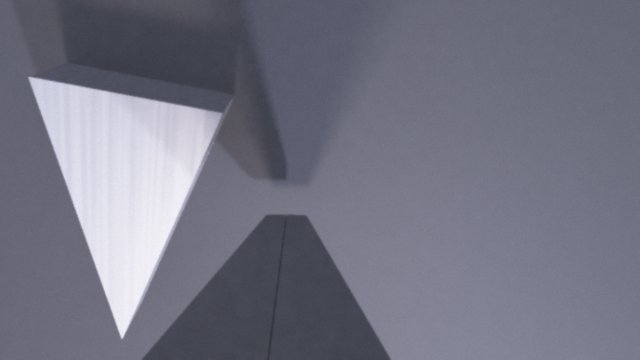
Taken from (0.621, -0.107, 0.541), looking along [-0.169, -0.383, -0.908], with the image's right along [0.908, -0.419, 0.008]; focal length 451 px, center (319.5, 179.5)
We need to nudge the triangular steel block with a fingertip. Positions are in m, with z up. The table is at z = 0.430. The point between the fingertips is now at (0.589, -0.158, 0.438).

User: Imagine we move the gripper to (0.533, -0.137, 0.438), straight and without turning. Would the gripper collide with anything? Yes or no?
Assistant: Yes

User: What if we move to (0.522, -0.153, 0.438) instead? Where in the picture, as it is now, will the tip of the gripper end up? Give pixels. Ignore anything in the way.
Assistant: (66, 295)

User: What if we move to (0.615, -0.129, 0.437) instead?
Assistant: (330, 78)

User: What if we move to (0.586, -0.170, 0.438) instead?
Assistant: (297, 261)
